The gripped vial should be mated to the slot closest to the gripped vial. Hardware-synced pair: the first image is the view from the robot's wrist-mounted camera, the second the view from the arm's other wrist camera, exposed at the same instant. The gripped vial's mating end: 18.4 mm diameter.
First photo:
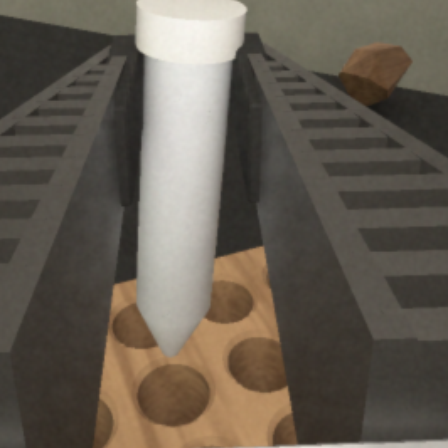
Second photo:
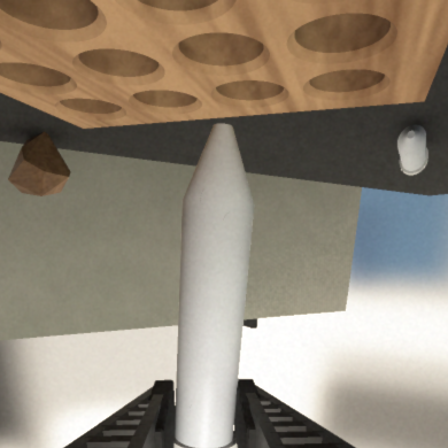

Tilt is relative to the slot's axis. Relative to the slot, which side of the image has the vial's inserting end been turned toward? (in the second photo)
Right
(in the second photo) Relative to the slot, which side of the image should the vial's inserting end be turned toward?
Left
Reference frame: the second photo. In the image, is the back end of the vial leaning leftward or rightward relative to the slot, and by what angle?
Leftward, 3°
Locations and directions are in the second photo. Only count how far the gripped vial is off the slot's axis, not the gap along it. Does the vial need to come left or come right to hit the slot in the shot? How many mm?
Left, 0.8 mm
